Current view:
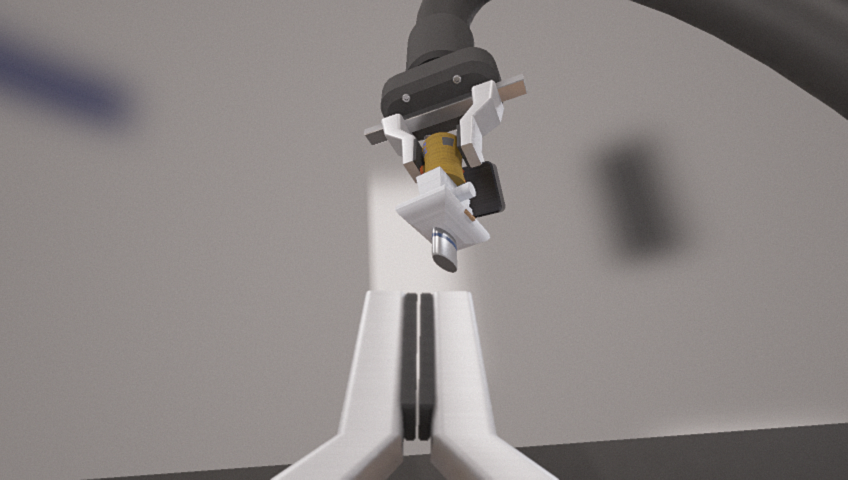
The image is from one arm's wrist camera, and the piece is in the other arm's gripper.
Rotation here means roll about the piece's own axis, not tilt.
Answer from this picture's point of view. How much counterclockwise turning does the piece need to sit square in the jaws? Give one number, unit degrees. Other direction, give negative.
-10

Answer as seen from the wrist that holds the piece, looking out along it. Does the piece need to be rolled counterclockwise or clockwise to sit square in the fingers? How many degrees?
counterclockwise, 10°
